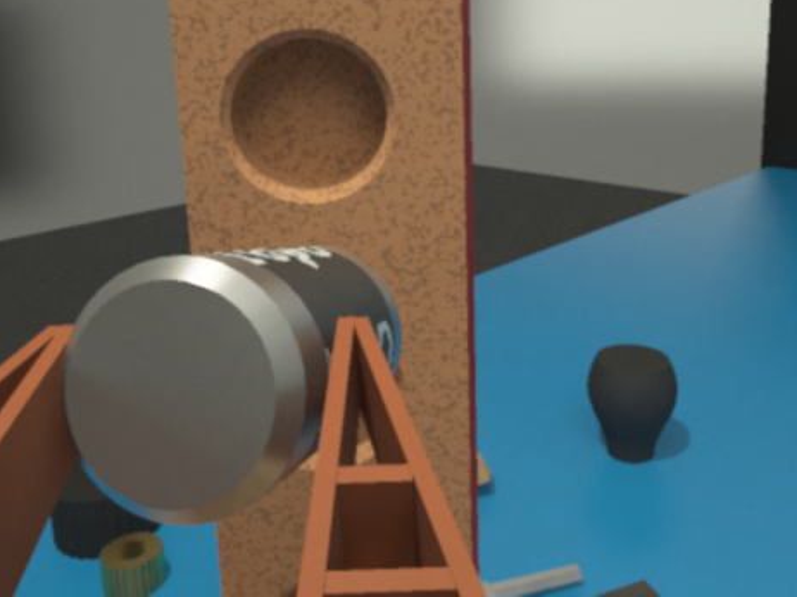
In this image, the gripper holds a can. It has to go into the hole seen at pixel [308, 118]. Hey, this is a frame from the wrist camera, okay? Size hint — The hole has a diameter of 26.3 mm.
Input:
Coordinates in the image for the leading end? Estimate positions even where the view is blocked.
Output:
(319, 334)

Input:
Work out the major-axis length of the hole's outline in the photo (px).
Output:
159 px

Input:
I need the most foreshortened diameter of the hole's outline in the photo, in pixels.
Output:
154 px

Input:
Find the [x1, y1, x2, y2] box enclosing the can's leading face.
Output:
[251, 261, 390, 408]

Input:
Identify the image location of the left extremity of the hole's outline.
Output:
(228, 118)

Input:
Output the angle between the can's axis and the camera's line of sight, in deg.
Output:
20°

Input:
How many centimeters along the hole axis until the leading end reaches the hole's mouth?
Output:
Hard to tell from nearly end-on: roughly 2.20 to 3.70 cm. A look from the side would help.

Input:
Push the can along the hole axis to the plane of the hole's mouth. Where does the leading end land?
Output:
(333, 268)

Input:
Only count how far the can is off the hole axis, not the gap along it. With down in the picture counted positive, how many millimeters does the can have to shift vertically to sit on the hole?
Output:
-26.3 mm

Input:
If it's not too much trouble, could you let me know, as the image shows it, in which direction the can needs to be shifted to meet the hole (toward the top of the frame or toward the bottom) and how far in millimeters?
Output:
Toward the top of the frame, 26.3 mm

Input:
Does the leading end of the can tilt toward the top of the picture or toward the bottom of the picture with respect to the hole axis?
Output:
Down

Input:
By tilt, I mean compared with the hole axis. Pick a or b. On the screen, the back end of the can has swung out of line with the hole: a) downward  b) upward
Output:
b

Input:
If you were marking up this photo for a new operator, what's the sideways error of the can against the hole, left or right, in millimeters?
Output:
Right, 3.6 mm

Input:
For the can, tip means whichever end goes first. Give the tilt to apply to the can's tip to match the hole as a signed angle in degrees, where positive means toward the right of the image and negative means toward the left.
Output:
-14°

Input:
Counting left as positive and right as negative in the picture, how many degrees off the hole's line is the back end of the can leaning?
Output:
14°
